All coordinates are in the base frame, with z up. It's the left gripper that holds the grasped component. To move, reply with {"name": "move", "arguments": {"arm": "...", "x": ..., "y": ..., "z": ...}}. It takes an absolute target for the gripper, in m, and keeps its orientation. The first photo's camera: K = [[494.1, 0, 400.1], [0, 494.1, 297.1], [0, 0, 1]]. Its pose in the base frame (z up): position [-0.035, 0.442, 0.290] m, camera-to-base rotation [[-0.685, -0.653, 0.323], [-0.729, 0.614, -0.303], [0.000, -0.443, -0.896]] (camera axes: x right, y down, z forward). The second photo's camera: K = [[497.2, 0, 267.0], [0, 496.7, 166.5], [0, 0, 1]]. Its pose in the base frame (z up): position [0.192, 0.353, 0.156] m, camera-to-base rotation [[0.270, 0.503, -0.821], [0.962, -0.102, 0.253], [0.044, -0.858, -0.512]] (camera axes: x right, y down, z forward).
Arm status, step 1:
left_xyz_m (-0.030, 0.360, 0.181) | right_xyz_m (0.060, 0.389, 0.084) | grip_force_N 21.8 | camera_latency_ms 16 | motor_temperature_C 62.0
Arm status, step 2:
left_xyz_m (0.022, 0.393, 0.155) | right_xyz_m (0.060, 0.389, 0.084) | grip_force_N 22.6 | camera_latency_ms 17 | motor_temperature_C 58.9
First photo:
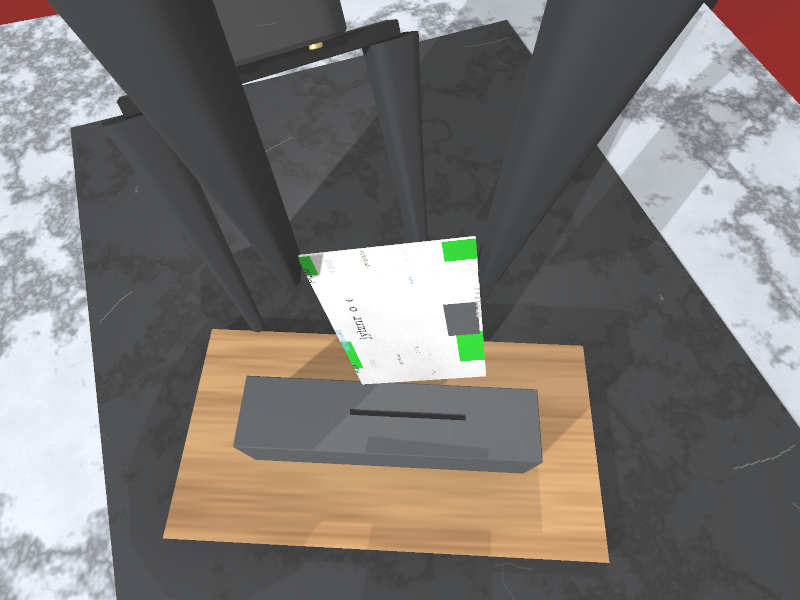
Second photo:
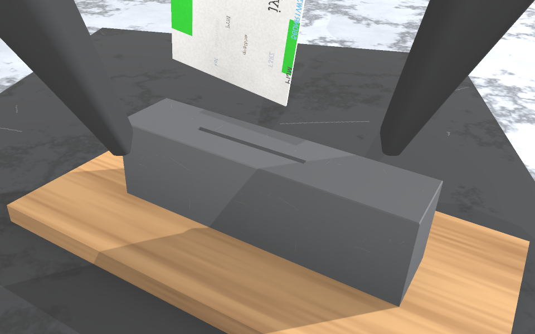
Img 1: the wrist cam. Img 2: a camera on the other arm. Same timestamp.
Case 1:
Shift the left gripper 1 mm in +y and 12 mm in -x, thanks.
{"name": "move", "arguments": {"arm": "left", "x": 0.010, "y": 0.394, "z": 0.155}}

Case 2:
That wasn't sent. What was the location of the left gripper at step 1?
(-0.030, 0.360, 0.181)
